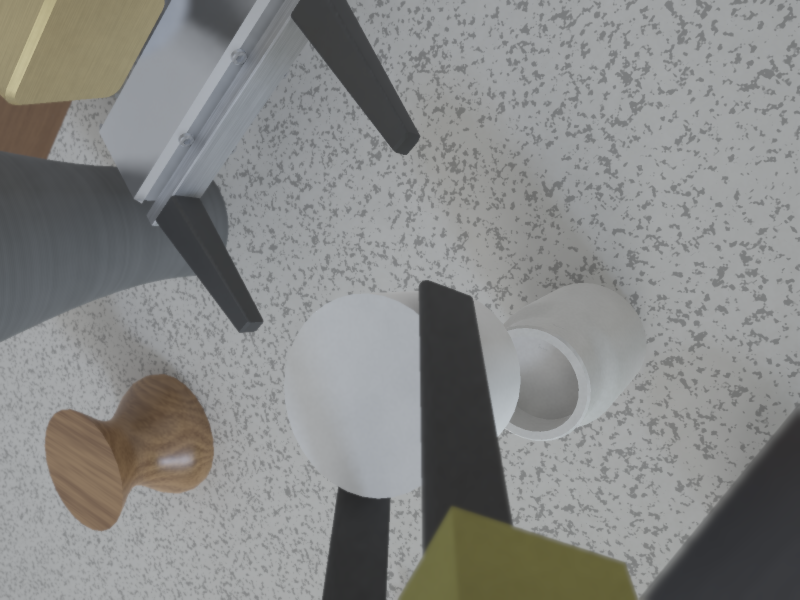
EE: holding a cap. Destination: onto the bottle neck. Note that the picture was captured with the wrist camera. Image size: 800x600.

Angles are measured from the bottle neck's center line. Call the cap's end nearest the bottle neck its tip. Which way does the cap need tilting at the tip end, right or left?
Right
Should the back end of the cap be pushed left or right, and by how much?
Left, 2.9°
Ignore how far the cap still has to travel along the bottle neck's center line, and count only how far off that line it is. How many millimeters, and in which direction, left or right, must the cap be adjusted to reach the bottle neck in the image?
7.2 mm, right
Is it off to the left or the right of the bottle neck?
left
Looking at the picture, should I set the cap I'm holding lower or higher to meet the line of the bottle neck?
lower
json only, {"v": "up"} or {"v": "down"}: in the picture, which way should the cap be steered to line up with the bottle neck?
{"v": "down"}
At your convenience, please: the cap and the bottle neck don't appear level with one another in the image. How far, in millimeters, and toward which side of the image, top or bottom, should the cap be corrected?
Toward the bottom, 12.7 mm
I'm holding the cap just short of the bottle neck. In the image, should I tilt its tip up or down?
Up
